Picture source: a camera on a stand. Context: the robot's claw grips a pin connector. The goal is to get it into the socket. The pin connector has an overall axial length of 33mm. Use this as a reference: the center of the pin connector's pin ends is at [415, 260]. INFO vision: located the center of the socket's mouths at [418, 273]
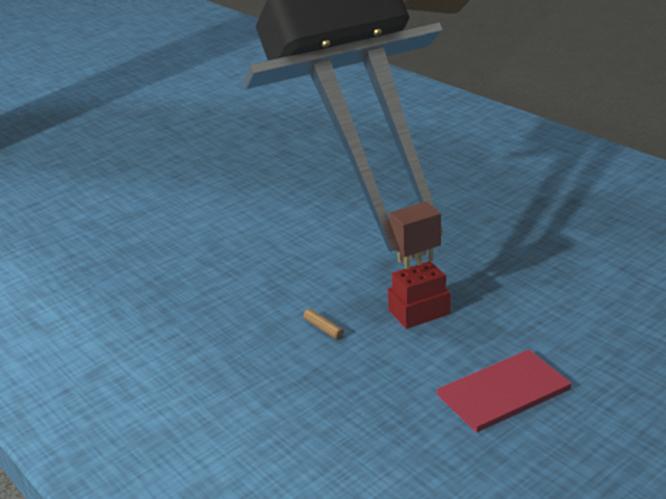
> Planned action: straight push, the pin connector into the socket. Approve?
Not yet. Shift the pin connector 1.6 mm to the right and 3.3 mm toward the viewer. Then push it straight in.
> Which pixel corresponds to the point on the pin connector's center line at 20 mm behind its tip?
[415, 231]
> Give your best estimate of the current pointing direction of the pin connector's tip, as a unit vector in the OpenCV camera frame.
[0.06, 0.85, 0.53]
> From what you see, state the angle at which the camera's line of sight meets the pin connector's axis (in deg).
57°
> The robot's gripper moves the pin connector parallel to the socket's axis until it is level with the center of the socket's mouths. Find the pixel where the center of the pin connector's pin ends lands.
[415, 270]
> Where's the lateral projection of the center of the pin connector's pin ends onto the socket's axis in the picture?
[418, 263]
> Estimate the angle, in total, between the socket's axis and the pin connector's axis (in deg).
0°
